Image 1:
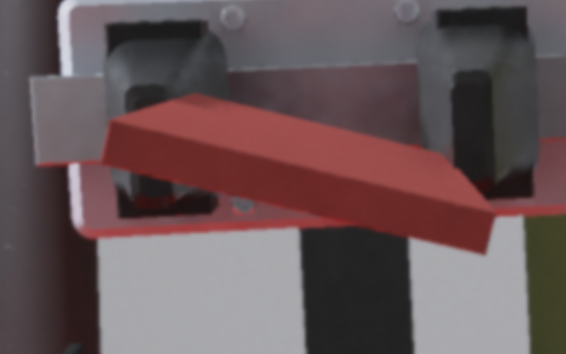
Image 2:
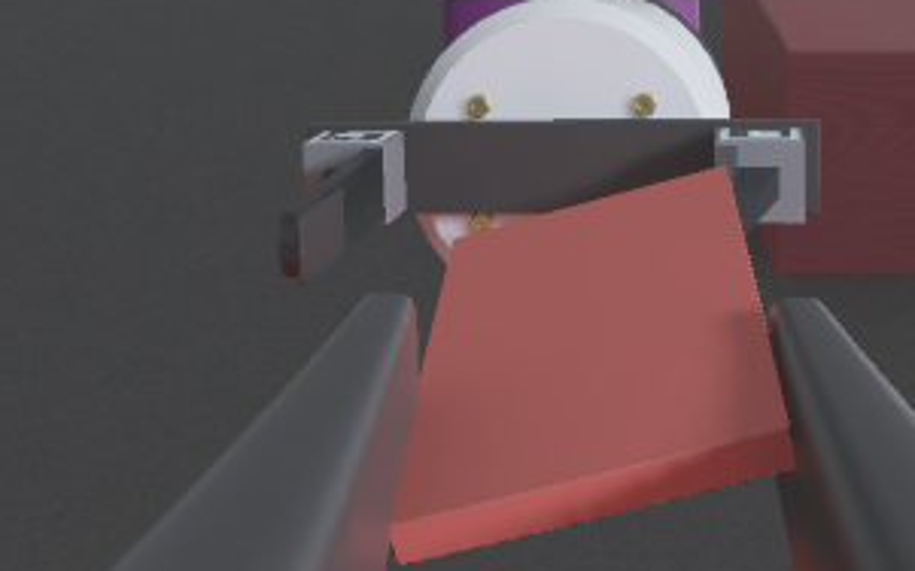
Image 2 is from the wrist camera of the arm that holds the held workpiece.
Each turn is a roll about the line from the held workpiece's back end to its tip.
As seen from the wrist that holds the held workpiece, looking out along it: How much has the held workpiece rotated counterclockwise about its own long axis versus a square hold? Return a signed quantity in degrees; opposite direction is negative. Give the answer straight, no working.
17
